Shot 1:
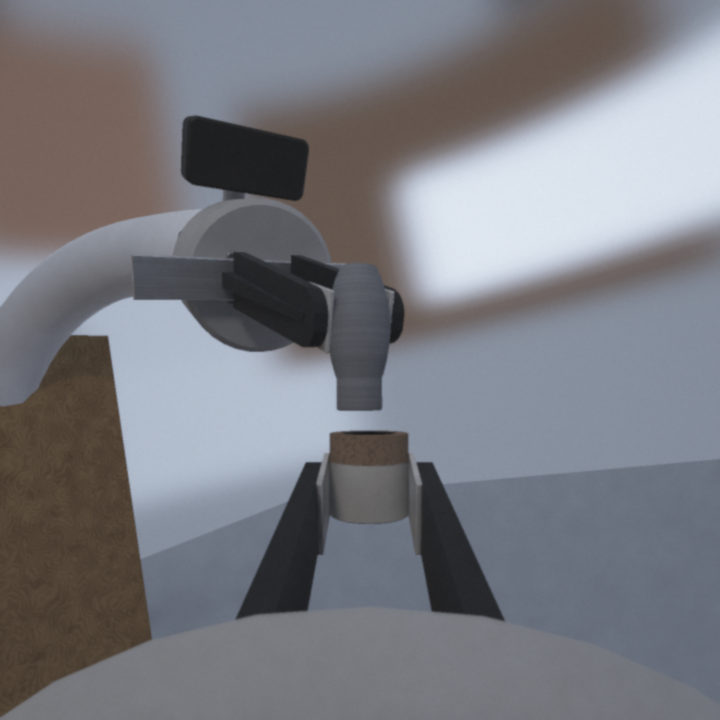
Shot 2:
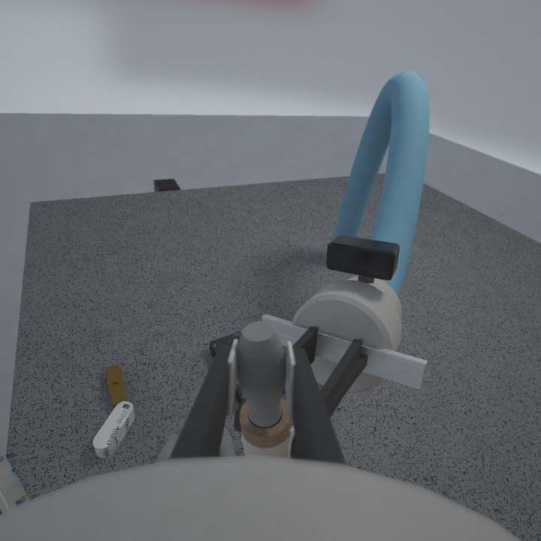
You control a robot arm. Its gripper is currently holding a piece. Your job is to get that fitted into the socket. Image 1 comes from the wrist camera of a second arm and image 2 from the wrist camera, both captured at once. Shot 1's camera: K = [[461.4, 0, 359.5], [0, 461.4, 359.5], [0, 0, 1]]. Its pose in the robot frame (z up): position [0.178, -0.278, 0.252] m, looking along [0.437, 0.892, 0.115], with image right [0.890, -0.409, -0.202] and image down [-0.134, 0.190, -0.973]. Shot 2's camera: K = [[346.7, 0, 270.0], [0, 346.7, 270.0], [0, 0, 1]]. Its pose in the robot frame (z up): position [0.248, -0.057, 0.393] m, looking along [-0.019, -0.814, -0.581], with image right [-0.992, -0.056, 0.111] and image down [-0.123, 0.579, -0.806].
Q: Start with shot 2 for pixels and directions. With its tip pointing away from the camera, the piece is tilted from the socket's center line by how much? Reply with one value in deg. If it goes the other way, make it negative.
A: 0
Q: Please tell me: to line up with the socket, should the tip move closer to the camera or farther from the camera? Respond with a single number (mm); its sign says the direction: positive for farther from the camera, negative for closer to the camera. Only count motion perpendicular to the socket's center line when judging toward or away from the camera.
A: 5
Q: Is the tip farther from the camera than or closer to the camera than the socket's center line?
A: Closer
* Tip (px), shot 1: [359, 410]
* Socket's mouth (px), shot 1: [368, 433]
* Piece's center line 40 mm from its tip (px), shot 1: [358, 285]
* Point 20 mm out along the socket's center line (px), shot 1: [368, 367]
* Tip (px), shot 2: [265, 413]
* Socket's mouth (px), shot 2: [265, 413]
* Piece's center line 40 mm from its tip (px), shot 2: [259, 343]
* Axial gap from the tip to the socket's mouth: 7 mm
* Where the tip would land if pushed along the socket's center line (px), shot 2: [266, 423]
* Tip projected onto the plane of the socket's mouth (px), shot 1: [359, 432]
